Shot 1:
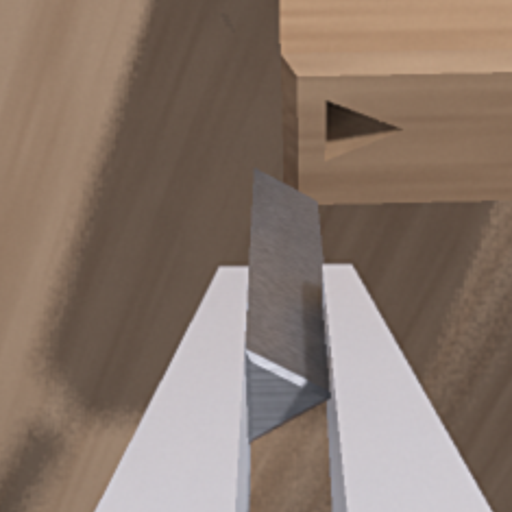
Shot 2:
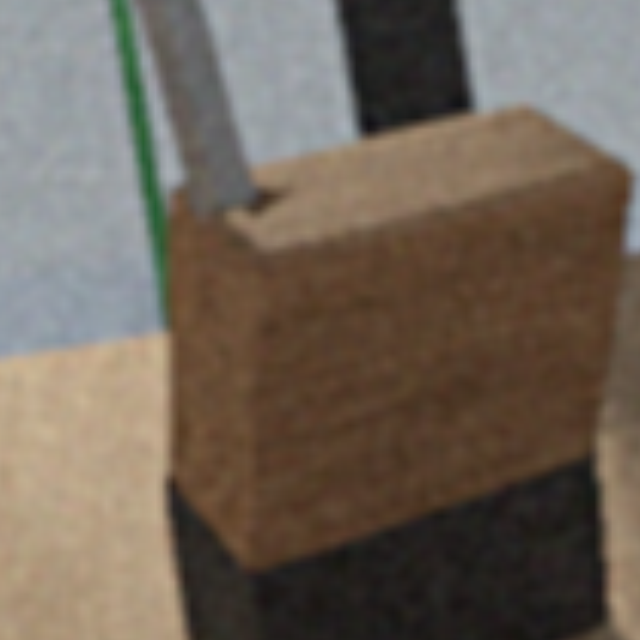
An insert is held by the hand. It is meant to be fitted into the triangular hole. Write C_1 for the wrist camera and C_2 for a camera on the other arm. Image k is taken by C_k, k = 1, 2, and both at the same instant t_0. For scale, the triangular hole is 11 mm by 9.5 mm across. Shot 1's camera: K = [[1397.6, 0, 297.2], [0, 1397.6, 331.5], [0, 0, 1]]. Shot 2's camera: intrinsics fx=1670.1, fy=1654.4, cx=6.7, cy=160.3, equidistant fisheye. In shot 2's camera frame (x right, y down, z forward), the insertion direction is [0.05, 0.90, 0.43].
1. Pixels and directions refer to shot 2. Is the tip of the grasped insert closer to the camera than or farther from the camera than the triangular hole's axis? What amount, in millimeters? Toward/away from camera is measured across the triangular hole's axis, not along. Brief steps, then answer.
Shot 2: tip at (225, 211), triangular hole at (256, 198)
Shot 1: tip at (275, 200), triangular hole at (351, 130)
Let g be the gap along the axis, d the offset away from shot 2's camera, and s the offset to the right in shot 2
s ≈ -4.2 mm
In shot 2 it looks -1.8 mm out along the axis: 0.89 g + 0.45 d = -1.8
In shot 1 it looks 8.0 mm out along the axis: 0.75 g - 0.56 d + 0.36 s = 8.0
Solving: g = 3.9 mm, d = -11.7 mm
Answer: Closer, 11.7 mm
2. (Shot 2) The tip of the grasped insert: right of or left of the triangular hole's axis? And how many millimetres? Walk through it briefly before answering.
Tip at (225, 211), triangular hole at (256, 198)
Gap along the axis ≈ 3.9 mm
Pushed straight in, it lands at (225, 237)
Its miss has a component of 30.5 px left
Scale that way ≈ 7.33 px/mm
Offset = 30.5 / 7.33 = 4.2 mm
Answer: Left, 4.2 mm
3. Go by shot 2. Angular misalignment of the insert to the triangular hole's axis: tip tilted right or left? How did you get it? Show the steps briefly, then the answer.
Tip at (225, 211)
20 mm back along its center line: (185, 68)
If it were straight, that would be at (226, 72)
The difference has a component of 42.7 px left
At about 7.67 px/mm, that's 42.7 / 7.67 = 5.6 mm
Its back end leans asin(5.6 / 20) = 16° that way, so its tip points right
Answer: Right
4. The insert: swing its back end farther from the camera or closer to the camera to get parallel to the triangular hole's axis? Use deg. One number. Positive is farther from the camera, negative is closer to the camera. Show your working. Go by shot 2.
If it were straight, the insert would be seen about 63° from end-on
It's seen about 94° from end-on
Its back end leans 94 - 63 = 31° farther from the camera, so its tip points closer to the camera
Answer: -31
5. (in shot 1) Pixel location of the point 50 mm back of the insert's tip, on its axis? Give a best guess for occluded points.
(276, 355)
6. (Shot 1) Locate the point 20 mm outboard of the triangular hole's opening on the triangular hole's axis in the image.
(359, 264)
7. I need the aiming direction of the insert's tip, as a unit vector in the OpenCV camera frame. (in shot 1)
[-0.02, -0.37, 0.93]
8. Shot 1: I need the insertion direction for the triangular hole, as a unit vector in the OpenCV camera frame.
[-0.02, -0.83, 0.55]
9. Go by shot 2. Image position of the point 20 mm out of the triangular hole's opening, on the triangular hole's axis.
(258, 66)
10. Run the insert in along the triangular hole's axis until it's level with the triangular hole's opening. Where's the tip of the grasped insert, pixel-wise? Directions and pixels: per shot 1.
(275, 176)
